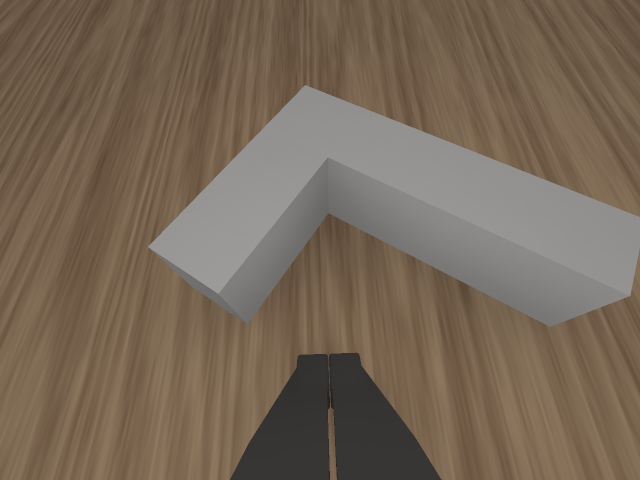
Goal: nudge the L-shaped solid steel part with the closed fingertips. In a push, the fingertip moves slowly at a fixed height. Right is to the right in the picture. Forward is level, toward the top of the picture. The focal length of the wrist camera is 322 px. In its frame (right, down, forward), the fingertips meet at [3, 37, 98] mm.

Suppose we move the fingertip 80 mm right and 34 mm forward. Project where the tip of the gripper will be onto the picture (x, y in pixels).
[556, 256]

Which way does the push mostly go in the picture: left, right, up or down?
right

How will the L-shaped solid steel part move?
It slides, and turns counterclockwise by about 15° (seen from above).
